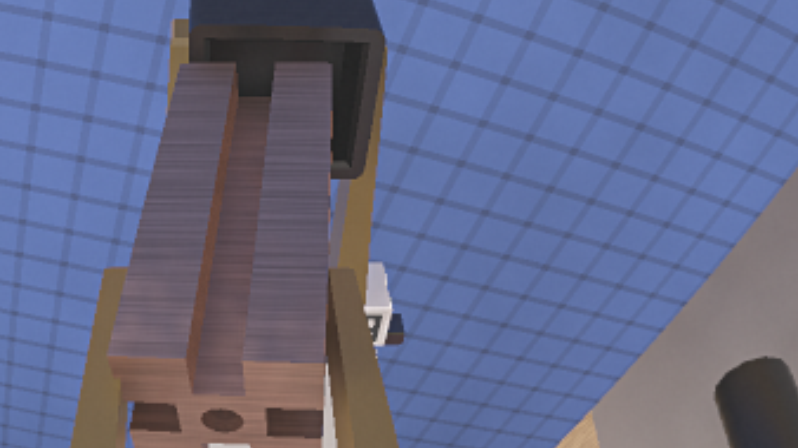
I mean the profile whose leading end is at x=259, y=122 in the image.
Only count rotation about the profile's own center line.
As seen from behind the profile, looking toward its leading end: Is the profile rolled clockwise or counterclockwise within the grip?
Counterclockwise

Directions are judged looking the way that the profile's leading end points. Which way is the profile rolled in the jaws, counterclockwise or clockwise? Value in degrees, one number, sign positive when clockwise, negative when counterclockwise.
-6
